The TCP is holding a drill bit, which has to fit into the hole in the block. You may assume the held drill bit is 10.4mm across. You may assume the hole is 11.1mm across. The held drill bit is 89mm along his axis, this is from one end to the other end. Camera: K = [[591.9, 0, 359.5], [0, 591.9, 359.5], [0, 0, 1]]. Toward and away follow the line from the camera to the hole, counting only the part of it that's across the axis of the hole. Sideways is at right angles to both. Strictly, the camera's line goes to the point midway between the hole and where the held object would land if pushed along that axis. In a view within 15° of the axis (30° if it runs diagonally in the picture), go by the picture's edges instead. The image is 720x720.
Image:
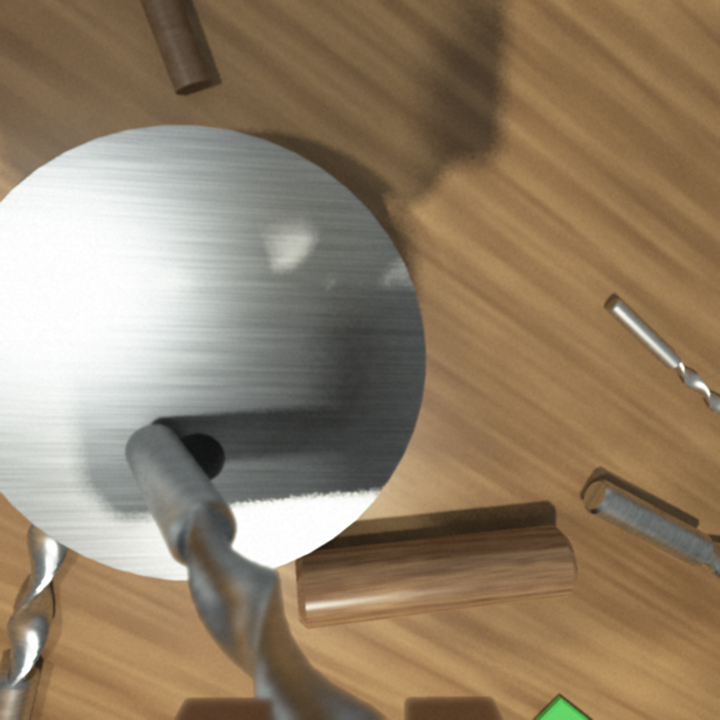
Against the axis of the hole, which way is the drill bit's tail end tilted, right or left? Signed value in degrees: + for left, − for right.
-20
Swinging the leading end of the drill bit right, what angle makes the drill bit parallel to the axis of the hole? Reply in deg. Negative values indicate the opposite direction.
+20
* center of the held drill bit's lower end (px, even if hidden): [151, 447]
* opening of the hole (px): [198, 458]
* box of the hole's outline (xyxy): [170, 433, 225, 482]
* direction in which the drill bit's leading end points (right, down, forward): [-0.49, -0.20, 0.85]
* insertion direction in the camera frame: [-0.13, -0.21, 0.97]
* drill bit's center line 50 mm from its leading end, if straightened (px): [62, 597]
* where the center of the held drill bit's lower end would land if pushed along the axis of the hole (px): [155, 441]
